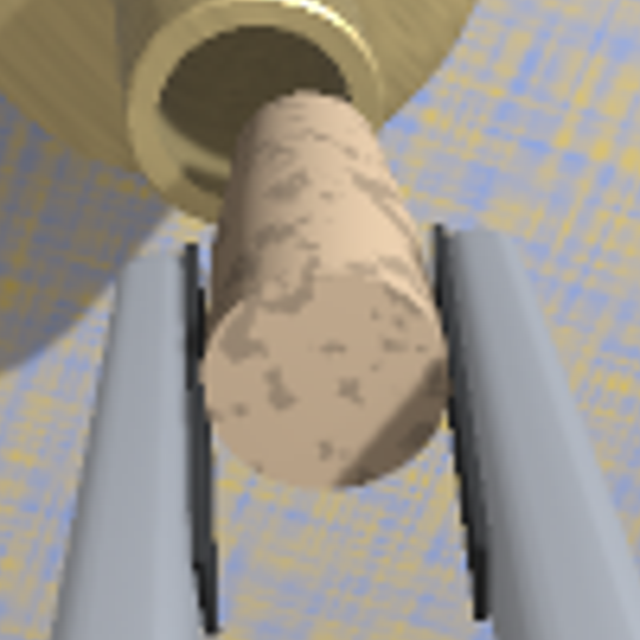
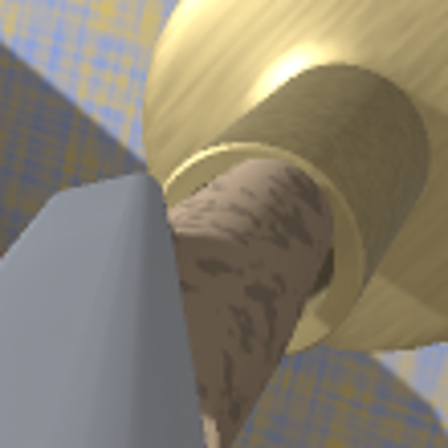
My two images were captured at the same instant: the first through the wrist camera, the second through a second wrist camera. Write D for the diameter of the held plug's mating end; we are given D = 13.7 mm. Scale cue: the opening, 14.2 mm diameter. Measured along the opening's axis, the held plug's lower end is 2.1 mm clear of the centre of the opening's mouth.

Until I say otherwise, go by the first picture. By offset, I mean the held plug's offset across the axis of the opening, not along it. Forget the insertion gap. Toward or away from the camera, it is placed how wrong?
Too far away from the camera
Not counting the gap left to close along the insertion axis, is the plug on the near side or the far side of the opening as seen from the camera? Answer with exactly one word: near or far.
far
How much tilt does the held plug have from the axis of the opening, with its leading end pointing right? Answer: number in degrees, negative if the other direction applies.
4
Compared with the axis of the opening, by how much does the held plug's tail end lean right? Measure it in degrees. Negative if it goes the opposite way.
-4
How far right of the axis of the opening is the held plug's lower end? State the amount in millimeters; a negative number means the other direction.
3
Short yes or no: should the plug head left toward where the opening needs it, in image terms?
Yes
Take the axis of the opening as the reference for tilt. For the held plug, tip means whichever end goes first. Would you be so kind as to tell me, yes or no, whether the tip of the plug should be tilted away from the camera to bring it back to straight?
No
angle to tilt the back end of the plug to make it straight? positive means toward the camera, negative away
-4°
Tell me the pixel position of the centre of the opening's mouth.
(254, 115)
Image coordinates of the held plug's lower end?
(307, 160)
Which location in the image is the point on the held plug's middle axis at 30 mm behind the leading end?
(323, 359)
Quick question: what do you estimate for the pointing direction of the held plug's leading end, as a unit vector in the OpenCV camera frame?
[0.07, -0.37, 0.93]
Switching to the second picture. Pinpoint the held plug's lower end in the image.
(271, 218)
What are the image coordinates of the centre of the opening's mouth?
(252, 253)
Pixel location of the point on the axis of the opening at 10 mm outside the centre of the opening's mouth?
(215, 294)
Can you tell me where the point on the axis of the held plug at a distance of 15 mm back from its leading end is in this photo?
(208, 296)
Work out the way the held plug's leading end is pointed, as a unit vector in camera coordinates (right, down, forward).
[0.37, -0.25, 0.89]
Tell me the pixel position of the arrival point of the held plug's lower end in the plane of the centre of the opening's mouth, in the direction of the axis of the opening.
(278, 210)
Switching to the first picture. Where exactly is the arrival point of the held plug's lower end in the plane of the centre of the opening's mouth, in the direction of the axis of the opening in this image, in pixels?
(303, 148)
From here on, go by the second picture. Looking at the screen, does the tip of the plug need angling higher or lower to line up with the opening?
Lower
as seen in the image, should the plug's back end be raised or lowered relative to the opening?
it should be raised.
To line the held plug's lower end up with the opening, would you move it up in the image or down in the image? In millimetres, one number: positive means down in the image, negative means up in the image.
4
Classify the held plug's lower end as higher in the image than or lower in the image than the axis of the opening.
higher
